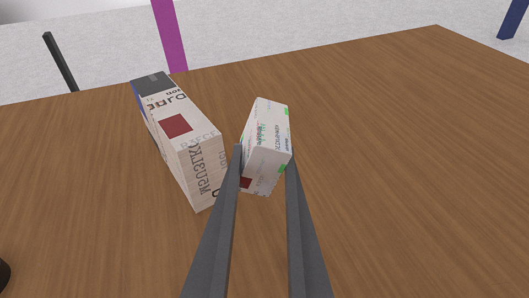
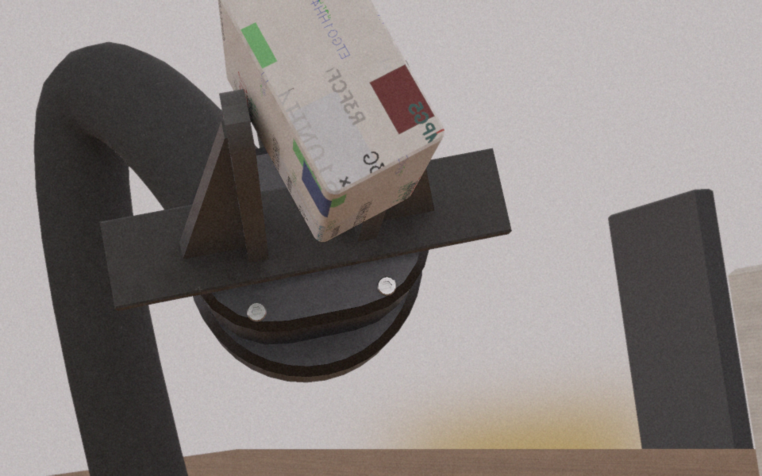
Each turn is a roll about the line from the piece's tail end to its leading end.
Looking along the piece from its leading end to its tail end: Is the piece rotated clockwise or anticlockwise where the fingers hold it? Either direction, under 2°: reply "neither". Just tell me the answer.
anticlockwise
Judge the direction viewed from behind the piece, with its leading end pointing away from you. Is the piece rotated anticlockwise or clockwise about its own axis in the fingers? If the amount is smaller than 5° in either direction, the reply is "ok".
clockwise
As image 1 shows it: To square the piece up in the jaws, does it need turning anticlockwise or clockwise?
anticlockwise
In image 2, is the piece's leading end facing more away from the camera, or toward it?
toward
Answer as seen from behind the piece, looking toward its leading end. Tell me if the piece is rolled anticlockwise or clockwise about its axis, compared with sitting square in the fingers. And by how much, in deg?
clockwise, 17°
